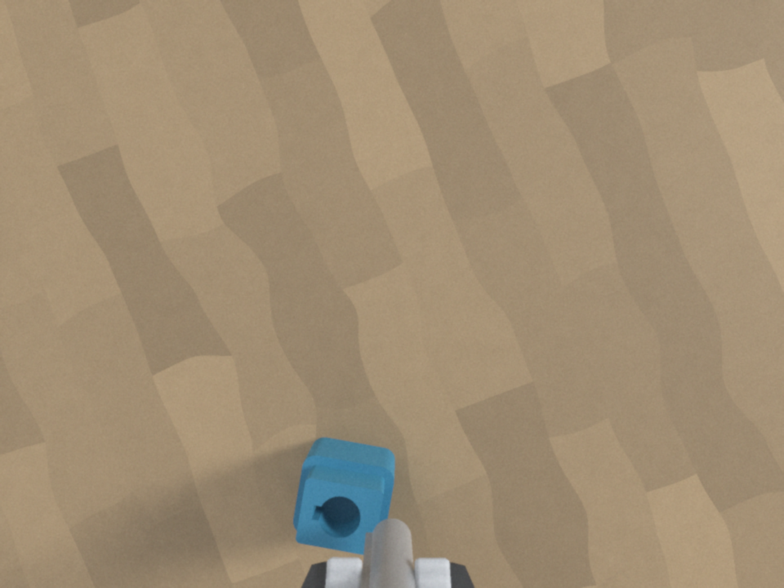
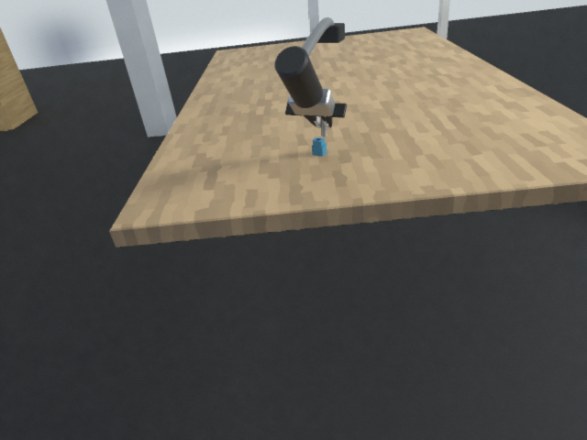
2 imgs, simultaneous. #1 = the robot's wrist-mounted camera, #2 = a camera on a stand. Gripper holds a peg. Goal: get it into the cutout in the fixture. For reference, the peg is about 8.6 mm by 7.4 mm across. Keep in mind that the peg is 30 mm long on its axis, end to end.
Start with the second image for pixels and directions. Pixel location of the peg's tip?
(324, 136)
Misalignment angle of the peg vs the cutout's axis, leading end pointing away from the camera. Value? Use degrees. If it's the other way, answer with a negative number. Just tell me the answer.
-1
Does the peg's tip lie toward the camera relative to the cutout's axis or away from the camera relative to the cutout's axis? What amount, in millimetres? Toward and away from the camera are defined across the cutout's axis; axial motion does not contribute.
4.6 mm toward
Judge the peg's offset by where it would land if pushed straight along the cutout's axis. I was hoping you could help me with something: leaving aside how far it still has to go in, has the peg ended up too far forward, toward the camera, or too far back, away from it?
forward
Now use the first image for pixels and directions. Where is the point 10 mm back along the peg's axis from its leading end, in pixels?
(391, 559)
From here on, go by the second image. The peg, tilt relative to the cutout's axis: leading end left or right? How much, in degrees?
1 degree left
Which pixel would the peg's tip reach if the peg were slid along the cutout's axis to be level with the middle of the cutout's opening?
(324, 140)
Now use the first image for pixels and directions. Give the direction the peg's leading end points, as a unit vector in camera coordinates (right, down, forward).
[0.00, -0.03, 1.00]
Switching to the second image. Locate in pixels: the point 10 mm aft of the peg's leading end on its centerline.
(324, 130)
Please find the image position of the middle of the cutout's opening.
(318, 139)
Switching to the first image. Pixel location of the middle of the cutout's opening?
(339, 517)
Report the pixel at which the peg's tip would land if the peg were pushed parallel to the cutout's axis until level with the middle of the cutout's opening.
(392, 524)
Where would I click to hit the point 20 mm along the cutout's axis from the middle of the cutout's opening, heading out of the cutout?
(328, 560)
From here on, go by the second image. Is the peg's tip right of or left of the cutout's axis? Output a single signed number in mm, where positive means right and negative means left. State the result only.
9.5
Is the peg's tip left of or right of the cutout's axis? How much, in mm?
9.5 mm right
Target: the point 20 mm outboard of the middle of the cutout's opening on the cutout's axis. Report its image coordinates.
(317, 127)
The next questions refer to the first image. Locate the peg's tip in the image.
(391, 537)
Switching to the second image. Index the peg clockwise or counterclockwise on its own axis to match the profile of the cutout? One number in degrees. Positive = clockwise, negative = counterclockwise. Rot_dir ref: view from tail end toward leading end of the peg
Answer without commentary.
10
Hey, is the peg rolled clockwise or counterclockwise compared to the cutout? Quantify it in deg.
10 degrees counterclockwise
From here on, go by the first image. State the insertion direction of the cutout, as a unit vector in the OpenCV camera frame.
[0.02, -0.05, 1.00]
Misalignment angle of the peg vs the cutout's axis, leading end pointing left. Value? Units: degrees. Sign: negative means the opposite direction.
1
